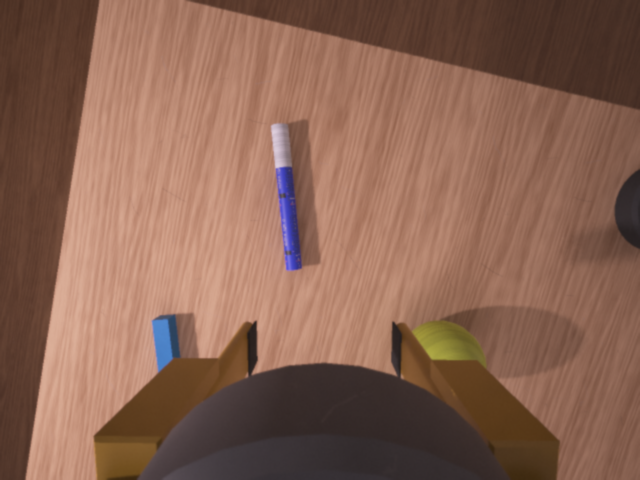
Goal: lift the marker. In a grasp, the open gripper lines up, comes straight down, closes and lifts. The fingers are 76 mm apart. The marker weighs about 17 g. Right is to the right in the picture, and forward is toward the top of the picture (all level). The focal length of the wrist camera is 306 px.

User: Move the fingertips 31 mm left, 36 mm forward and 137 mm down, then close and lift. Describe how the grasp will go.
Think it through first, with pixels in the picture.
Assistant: Open fingertips: [255, 248] and [331, 248]
Their height above the table: 6 mm
Way in: clear.
The fingers overlap it by 10 mm from their tips.
Width at the pads: 18 mm
Once gripped, the pads press on it head-on.
Weight: about 17 g
Center of mass: [287, 198], 50 mm horizontally from the middle of where it's gripped
The pads can hold that.
Answer: It's held firmly, and lifts cleanly.

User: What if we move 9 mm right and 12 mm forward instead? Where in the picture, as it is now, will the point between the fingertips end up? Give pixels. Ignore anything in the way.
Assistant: [340, 320]

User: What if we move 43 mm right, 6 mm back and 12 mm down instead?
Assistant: [395, 342]
